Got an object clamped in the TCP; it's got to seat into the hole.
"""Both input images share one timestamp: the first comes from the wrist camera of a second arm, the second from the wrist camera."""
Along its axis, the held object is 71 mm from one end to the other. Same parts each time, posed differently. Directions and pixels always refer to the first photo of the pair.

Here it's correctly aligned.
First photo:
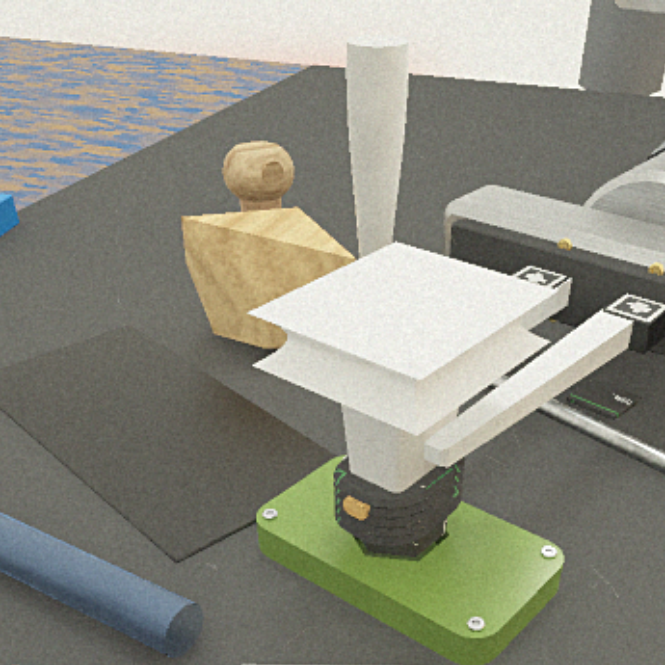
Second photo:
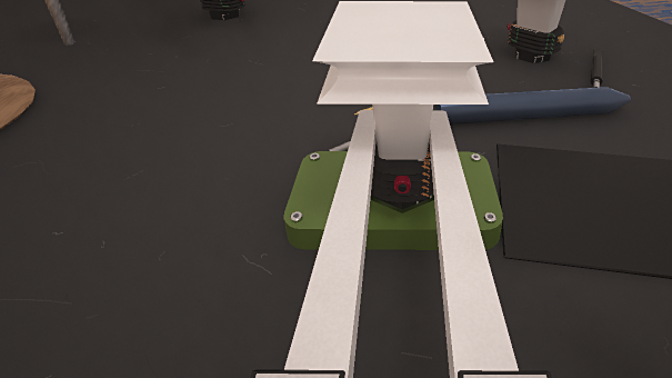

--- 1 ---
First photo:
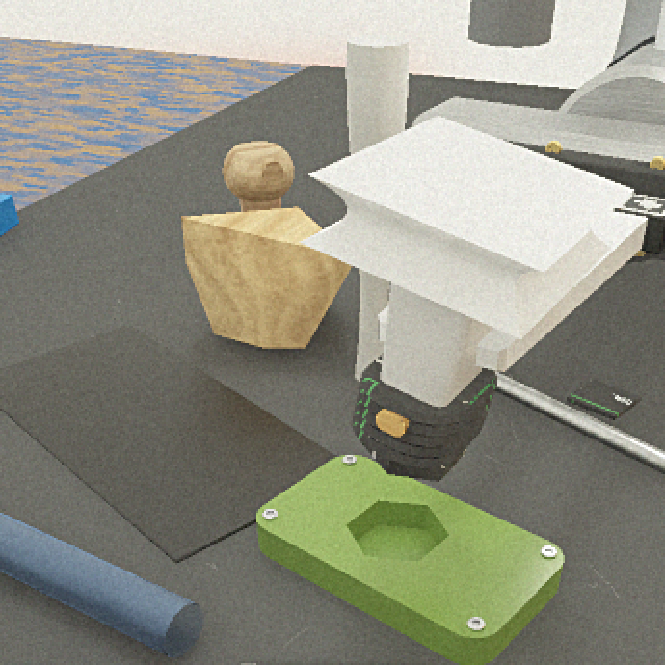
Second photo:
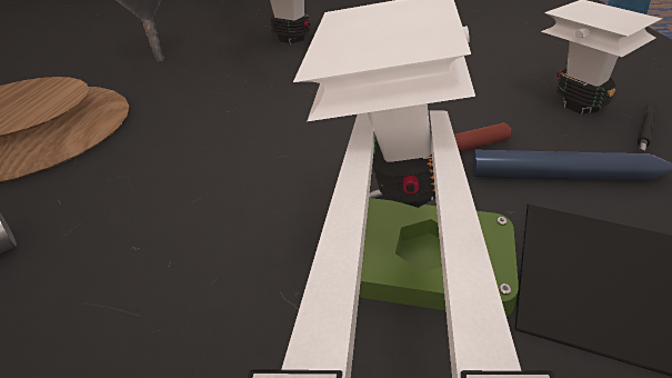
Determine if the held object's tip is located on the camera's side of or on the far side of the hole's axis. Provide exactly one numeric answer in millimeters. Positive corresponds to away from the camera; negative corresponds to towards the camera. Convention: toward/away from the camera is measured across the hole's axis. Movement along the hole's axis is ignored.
-5.7

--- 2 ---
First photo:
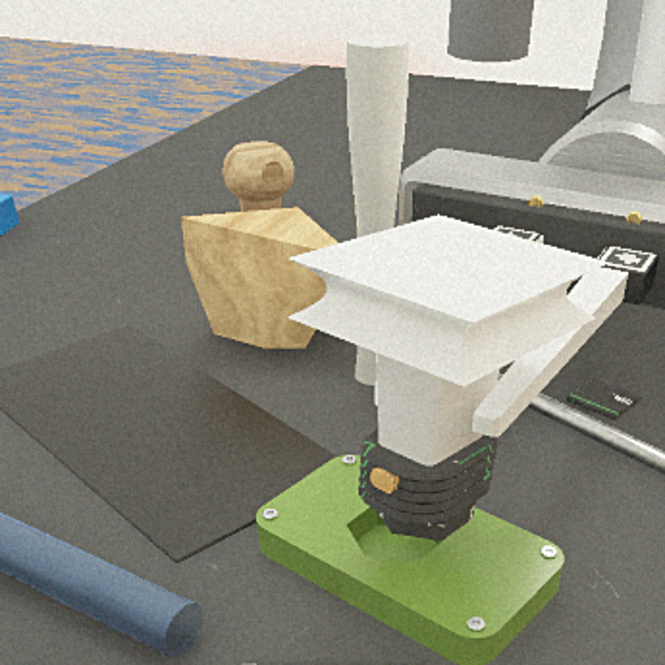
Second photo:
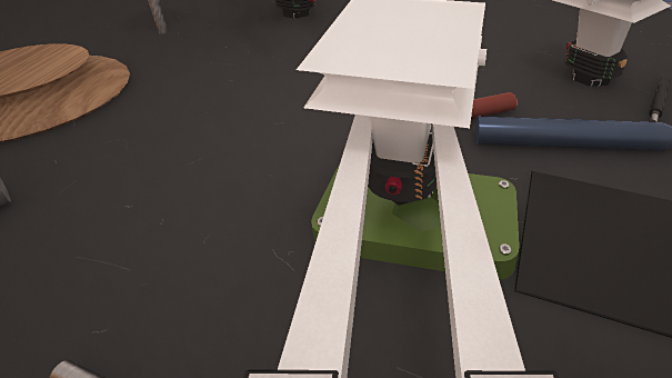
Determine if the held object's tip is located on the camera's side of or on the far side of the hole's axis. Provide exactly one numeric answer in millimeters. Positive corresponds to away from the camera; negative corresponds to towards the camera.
-6.3

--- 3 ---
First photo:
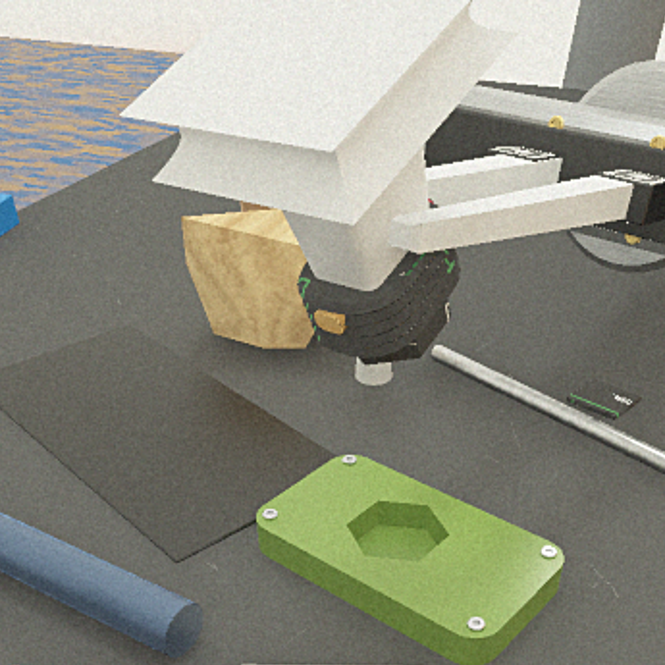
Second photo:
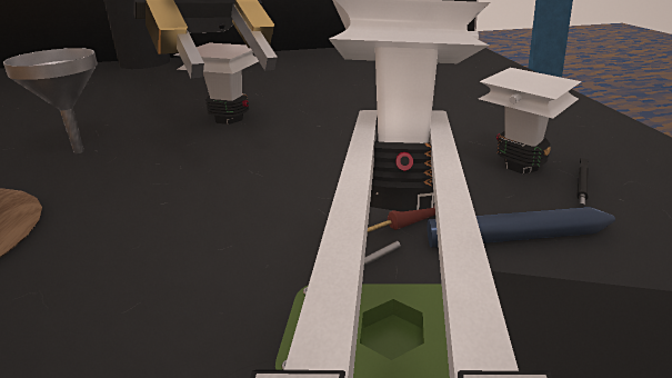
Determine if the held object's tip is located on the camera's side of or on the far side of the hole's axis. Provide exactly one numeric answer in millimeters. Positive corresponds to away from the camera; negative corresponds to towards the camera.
1.8

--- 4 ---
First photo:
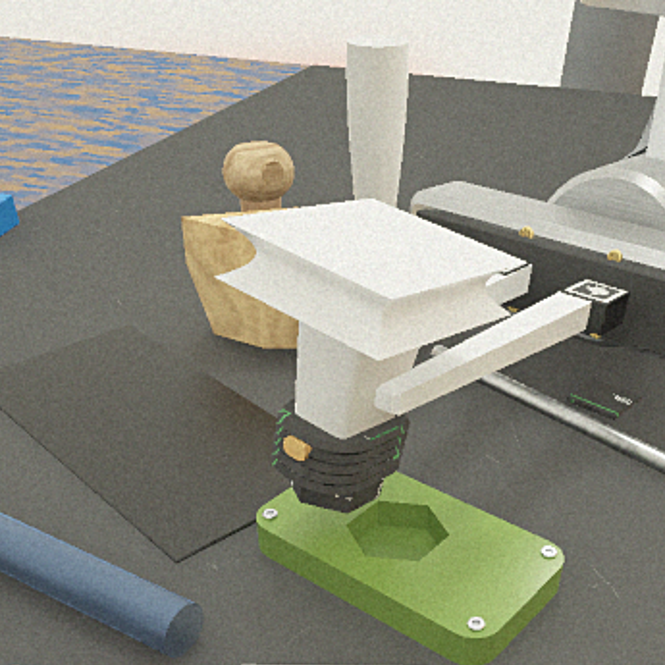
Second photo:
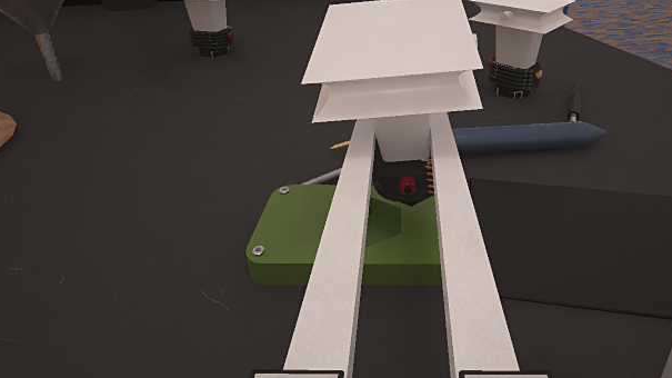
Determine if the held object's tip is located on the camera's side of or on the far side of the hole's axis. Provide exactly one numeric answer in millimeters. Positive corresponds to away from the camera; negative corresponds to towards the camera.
3.6

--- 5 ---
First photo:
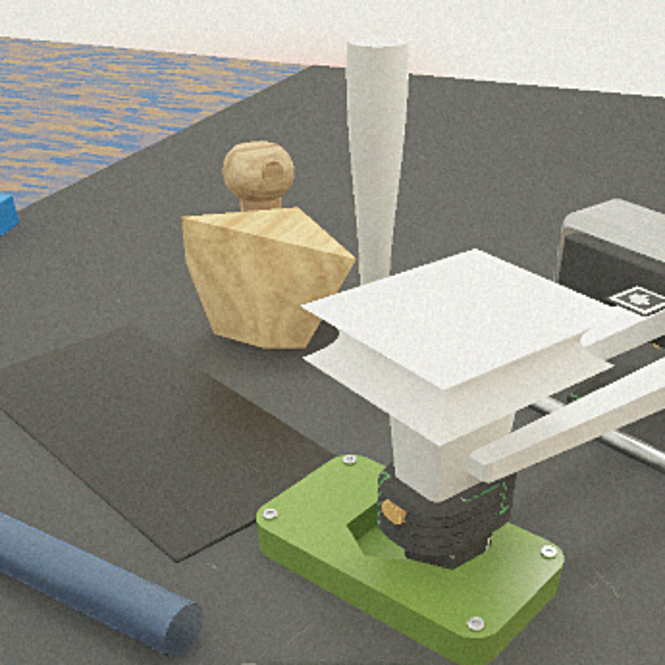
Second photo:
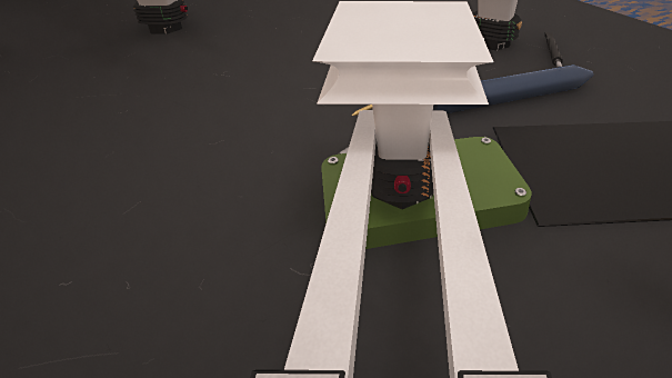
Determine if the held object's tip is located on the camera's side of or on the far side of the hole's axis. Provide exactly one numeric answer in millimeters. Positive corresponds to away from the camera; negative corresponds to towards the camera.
-4.0
